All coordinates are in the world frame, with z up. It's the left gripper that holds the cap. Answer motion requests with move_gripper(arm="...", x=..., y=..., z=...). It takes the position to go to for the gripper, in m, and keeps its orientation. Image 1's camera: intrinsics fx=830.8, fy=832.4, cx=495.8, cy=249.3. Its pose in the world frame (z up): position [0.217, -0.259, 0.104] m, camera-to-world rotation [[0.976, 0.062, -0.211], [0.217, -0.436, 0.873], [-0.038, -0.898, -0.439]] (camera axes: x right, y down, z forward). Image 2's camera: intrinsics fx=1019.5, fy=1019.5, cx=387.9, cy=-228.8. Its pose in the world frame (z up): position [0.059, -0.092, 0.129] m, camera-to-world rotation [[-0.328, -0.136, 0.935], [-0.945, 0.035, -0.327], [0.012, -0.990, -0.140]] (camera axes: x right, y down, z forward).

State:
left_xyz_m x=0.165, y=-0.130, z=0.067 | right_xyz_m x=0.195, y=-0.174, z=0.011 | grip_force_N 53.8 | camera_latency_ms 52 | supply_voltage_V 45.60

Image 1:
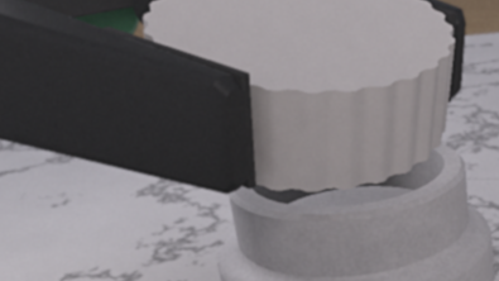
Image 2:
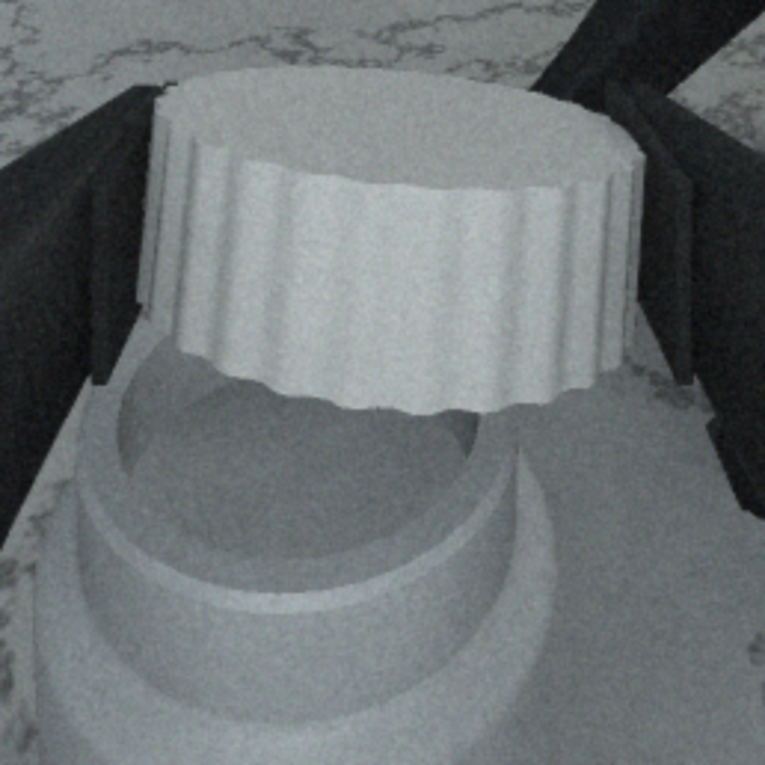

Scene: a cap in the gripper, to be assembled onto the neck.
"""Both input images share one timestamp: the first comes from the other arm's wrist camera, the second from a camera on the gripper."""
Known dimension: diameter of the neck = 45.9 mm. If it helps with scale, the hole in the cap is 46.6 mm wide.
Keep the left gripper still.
move_gripper(arm="left", x=0.165, y=-0.130, z=0.067)
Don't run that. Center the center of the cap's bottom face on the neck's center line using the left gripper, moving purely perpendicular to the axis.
move_gripper(arm="left", x=0.168, y=-0.122, z=0.067)
